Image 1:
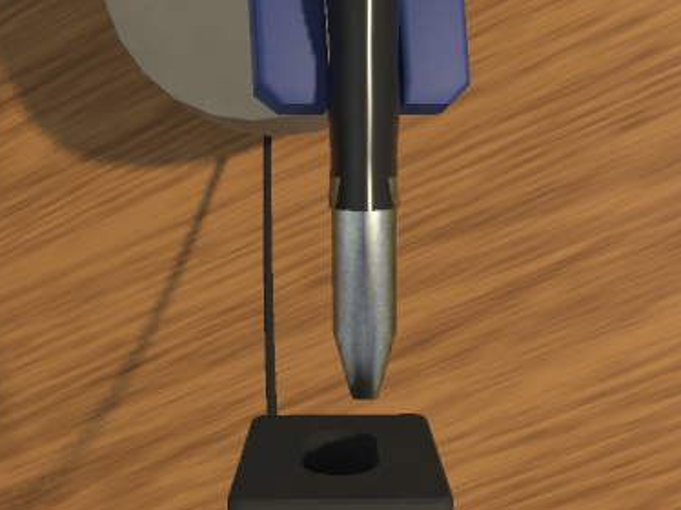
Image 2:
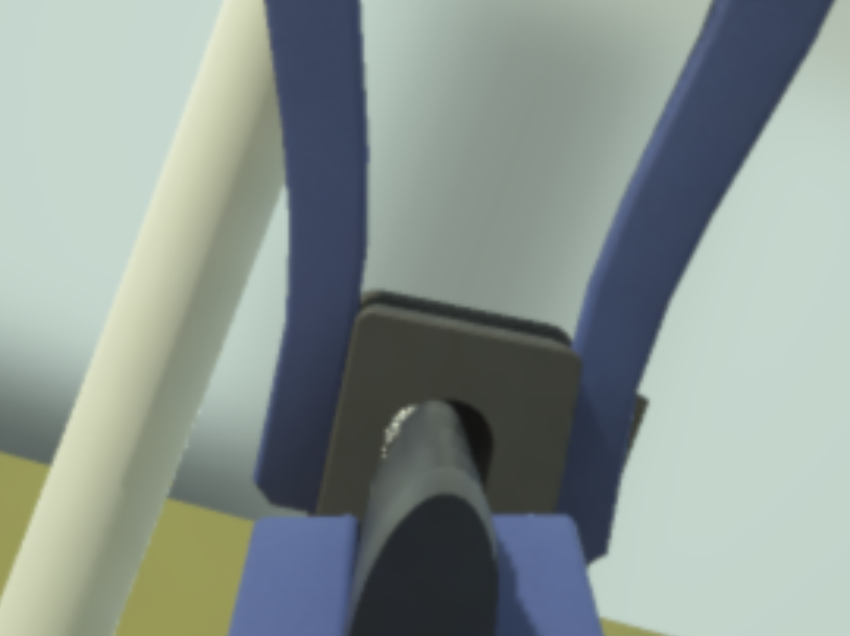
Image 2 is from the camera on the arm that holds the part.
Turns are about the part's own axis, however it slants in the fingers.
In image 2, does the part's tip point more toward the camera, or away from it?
away
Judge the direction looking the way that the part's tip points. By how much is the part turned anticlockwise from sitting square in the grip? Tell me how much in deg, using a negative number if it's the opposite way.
-13
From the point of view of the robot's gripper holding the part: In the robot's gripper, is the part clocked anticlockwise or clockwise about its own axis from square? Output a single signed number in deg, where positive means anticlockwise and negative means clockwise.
-13
